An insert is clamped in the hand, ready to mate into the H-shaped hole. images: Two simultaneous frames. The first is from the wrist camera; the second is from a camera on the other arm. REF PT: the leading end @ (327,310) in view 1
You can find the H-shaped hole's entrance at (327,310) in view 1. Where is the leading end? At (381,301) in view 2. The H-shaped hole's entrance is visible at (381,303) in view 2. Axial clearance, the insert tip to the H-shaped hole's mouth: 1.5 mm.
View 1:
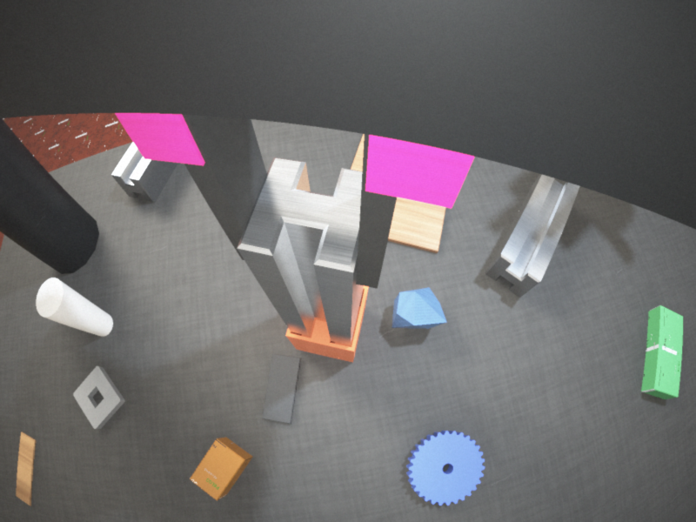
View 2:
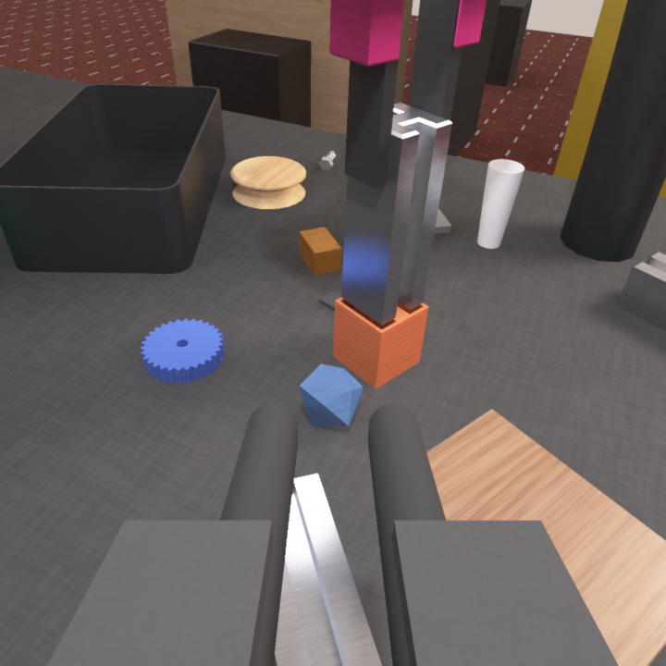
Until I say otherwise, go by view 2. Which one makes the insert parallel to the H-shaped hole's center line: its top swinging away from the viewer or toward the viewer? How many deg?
0°
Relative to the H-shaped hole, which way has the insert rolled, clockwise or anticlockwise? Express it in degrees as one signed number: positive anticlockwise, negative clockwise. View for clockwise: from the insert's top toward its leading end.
0
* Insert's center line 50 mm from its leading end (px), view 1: (321,278)
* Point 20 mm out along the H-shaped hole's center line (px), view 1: (325,300)
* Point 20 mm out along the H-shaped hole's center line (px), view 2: (384,275)
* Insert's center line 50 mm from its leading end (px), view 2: (389,226)
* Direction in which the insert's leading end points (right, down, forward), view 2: [-0.03, 0.77, 0.63]
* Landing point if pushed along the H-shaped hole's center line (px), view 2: (381,303)
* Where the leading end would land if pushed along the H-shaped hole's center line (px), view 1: (327,310)
